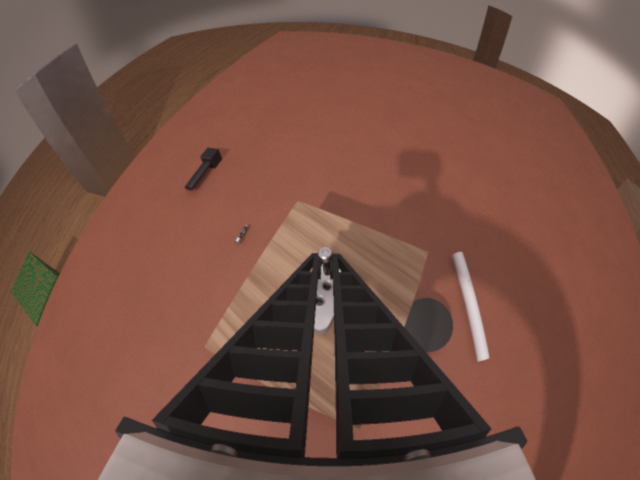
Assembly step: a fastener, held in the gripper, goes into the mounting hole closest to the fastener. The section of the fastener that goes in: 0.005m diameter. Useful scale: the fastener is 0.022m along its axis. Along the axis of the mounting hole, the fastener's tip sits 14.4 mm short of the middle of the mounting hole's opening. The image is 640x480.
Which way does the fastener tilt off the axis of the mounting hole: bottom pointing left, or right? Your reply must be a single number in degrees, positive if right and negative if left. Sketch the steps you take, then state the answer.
Bottom at (327,272)
20 mm back along its center line: (325,254)
If it were straight, that would be at (328,257)
The difference has a component of 2.7 px left
At about 1.82 px/mm, that's 2.7 / 1.82 = 1.5 mm
Its back end leans asin(1.5 / 20) = 4° that way, so its bottom points right
So: +4
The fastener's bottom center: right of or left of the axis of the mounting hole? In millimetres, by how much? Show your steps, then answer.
Bottom at (327,272), mounting hole at (327,285)
Gap along the axis ≈ 14.4 mm
Pushed straight in, it lands at (327,281)
Its miss has a component of 0.0 px right
Scale that way ≈ 1.51 px/mm
Offset = 0.0 / 1.51 = 0.0 mm
So: 0.0 mm
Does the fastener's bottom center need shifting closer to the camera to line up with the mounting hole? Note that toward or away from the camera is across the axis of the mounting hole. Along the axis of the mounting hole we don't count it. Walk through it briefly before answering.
Bottom at (327,272), mounting hole at (327,285)
Gap along the axis ≈ 14.4 mm
Pushed straight in, it lands at (327,281)
Its miss has a component of 4.0 px farther from the camera
Scale that way ≈ 1.4 px/mm
Offset = 4.0 / 1.4 = 2.9 mm
So: Yes
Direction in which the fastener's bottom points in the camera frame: [0.08, 0.60, 0.80]
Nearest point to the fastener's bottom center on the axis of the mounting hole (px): (327,276)
